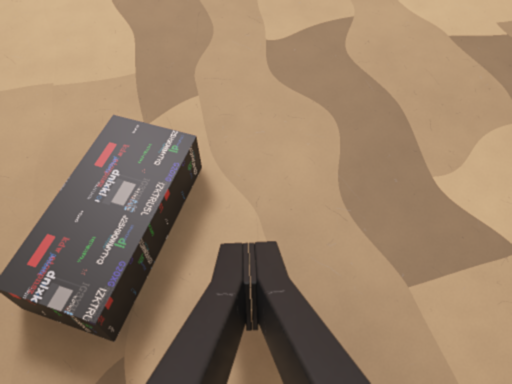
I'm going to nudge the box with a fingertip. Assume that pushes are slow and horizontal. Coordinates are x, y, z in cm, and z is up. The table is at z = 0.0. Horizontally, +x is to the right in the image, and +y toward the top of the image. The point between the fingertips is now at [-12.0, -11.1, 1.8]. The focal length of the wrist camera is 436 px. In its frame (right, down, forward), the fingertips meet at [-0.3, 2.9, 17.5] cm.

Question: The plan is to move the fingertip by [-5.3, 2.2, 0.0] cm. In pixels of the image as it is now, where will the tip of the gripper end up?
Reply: [127, 216]

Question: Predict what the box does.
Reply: It slides along with almost no turn.

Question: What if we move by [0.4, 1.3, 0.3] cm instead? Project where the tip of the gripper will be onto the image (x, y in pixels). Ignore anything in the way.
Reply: [259, 230]

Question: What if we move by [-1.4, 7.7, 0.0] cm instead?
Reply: [222, 122]

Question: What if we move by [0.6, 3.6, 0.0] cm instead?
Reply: [262, 188]

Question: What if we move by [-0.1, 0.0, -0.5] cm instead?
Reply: [247, 268]
